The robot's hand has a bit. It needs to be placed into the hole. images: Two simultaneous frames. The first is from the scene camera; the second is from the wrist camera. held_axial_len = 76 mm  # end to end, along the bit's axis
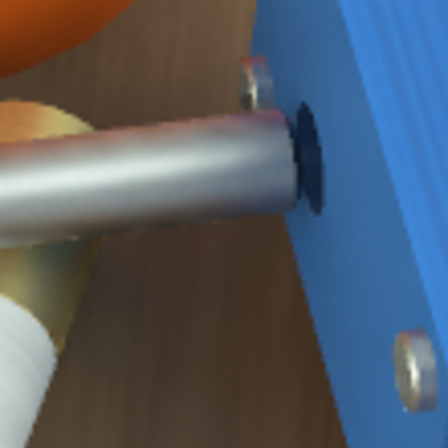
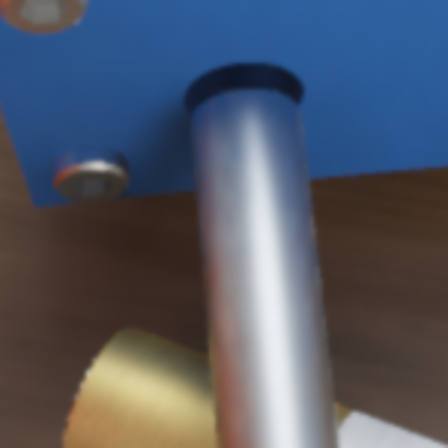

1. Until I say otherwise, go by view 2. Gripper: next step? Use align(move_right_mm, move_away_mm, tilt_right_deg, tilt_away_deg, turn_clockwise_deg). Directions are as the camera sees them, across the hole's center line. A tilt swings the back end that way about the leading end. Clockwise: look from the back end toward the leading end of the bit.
align(0.0, 0.2, 0, 0, 0)
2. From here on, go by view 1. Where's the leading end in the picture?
(293, 158)
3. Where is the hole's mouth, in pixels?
(310, 158)
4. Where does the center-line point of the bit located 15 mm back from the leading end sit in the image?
(109, 182)
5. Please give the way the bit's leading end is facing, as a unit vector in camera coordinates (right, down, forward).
[0.98, -0.10, 0.18]
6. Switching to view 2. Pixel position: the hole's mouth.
(244, 96)
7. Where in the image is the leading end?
(244, 110)
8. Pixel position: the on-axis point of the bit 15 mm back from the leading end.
(262, 288)
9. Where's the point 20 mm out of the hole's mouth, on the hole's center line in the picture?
(267, 335)
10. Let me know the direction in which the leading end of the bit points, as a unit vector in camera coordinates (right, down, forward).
[-0.11, -0.93, 0.36]
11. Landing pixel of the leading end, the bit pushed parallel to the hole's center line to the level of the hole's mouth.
(243, 94)
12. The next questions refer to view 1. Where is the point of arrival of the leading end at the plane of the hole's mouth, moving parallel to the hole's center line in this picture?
(310, 156)
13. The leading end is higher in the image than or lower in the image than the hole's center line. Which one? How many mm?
0 mm
